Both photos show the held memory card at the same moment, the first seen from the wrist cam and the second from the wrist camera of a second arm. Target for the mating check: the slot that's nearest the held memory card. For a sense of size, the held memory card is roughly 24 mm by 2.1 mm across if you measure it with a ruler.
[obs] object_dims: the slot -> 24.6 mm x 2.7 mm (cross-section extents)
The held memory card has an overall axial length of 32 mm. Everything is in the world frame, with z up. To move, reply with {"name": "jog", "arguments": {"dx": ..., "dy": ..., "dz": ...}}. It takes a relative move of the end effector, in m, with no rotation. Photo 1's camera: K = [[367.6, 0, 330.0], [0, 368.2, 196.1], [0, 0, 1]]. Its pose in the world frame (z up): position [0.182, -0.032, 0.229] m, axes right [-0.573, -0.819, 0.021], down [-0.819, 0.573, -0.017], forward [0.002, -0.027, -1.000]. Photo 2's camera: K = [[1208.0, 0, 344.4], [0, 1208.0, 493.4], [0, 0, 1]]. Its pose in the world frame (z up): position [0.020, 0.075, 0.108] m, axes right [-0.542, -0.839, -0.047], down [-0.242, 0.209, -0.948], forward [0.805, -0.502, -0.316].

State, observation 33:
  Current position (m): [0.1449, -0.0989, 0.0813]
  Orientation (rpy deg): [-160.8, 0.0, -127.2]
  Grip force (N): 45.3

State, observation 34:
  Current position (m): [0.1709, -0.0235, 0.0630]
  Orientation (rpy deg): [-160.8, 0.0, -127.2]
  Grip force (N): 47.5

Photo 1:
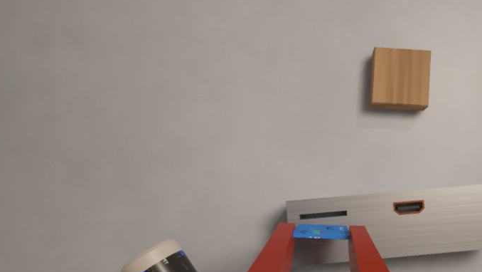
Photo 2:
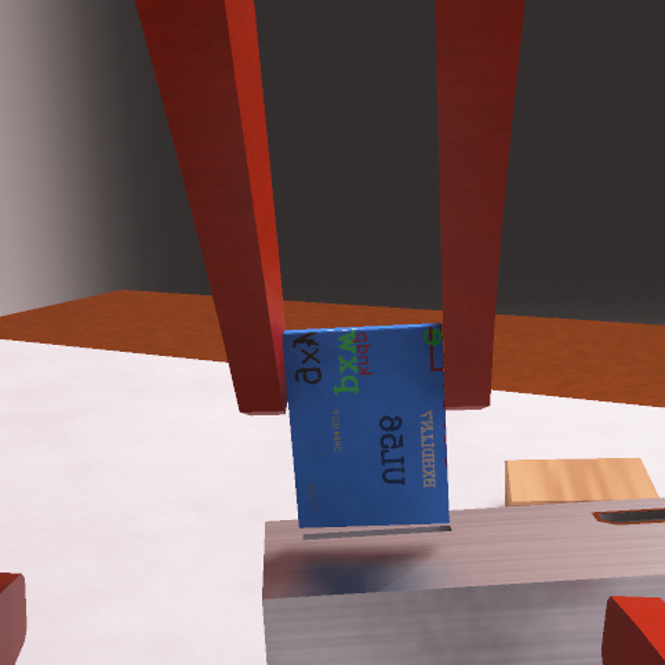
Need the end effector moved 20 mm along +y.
{"name": "jog", "arguments": {"dx": 0.0000, "dy": 0.0200, "dz": 0.0000}}

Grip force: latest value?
47.5 N

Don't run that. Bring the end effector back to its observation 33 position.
{"name": "jog", "arguments": {"dx": -0.0260, "dy": -0.0754, "dz": 0.0183}}

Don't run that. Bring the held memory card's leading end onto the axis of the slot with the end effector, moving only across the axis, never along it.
{"name": "jog", "arguments": {"dx": 0.0046, "dy": -0.0035, "dz": 0.0000}}
